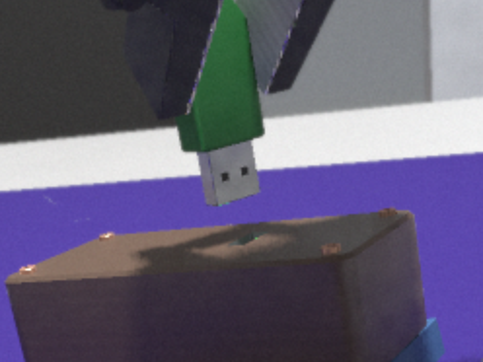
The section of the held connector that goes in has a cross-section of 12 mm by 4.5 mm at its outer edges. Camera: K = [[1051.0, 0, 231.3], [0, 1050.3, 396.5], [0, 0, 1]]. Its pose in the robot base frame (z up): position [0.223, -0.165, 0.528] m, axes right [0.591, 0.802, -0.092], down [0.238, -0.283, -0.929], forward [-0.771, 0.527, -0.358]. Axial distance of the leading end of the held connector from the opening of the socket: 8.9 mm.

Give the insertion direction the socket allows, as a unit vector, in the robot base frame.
[0.08, 0.04, -1.00]

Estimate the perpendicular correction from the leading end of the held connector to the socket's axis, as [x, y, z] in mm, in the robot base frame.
[2.0, 0.6, 0.2]

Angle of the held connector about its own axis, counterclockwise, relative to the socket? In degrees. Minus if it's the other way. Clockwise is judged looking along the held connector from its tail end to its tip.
-27

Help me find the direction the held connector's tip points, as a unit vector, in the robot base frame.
[0.05, 0.07, -1.00]

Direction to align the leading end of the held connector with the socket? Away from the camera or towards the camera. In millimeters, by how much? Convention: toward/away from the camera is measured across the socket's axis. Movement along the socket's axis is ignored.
Can't tell exactly from this view: probably between 8.0 mm towards and 3.0 mm away. A closer look or another angle would help.

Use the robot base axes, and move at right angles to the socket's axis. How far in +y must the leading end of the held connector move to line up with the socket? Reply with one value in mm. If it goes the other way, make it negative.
+0.6

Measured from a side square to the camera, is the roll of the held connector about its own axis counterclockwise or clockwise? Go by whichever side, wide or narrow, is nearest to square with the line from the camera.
Counterclockwise
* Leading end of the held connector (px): x=233, y=199
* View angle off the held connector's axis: 80°
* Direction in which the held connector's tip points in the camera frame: [0.17, 0.92, 0.36]
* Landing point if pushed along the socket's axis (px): x=240, y=239
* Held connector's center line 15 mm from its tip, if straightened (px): x=221, y=130
